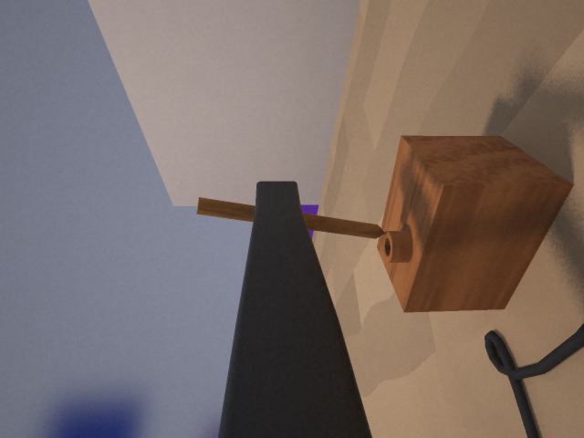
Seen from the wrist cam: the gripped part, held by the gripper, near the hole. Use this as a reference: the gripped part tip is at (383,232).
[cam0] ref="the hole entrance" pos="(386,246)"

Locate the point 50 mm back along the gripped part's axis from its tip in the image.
(251,213)
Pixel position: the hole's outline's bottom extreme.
(387,256)
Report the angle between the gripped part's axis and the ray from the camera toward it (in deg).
57°
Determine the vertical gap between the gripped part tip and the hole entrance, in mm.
0 mm
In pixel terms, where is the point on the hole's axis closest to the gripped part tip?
(386,246)
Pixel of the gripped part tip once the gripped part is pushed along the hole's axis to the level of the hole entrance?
(384,232)
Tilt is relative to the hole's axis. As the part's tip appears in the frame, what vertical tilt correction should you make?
Tip tilted up
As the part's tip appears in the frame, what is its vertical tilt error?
Tip tilted down
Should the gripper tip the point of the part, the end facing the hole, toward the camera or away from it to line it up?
Toward the camera
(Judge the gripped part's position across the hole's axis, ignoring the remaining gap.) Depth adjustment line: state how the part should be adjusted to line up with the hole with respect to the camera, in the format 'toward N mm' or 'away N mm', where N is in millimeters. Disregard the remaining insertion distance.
toward 2 mm
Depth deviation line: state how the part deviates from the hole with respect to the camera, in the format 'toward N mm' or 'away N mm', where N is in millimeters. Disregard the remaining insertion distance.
away 2 mm
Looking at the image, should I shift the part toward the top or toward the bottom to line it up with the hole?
Shift it toward the bottom of the image.
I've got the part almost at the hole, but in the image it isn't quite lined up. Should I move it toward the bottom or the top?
bottom
